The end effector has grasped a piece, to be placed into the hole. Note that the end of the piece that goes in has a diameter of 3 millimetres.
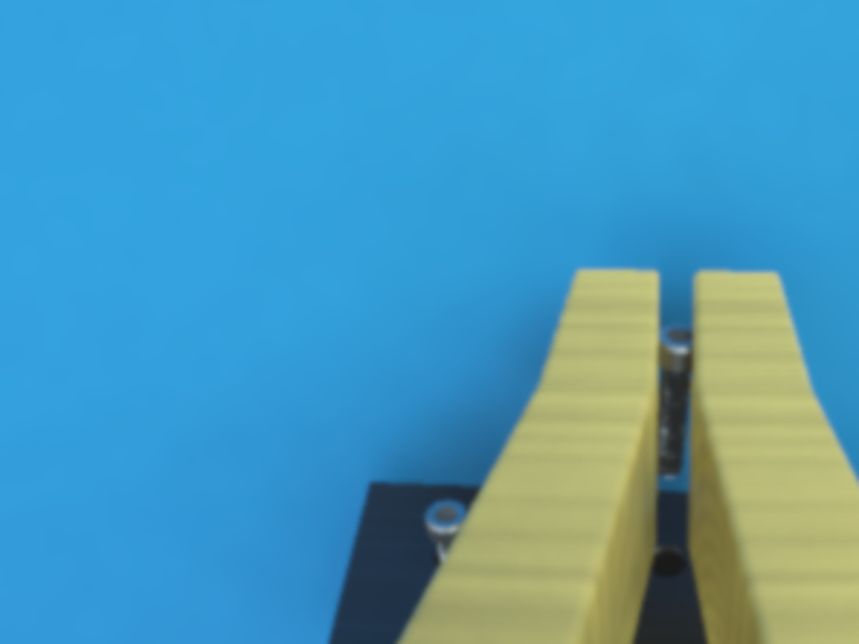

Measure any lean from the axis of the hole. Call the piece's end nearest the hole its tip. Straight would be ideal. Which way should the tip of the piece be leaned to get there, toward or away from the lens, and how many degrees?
Away from the lens, 5°
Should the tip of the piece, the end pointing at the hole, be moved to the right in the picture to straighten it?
Yes
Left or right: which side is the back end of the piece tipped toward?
Right
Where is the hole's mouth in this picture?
(666, 561)
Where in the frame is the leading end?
(668, 468)
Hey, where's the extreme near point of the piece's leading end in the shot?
(668, 478)
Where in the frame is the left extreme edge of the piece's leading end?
(653, 467)
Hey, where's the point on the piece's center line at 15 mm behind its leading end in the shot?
(678, 347)
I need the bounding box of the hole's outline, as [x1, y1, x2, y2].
[648, 548, 684, 575]
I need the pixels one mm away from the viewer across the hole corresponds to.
6.9
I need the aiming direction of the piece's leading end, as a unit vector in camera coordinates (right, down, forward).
[-0.06, 0.85, 0.52]
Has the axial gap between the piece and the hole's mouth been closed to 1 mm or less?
No
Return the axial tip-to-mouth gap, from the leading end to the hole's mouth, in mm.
14.5 mm
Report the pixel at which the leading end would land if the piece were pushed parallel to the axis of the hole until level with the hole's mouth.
(666, 561)
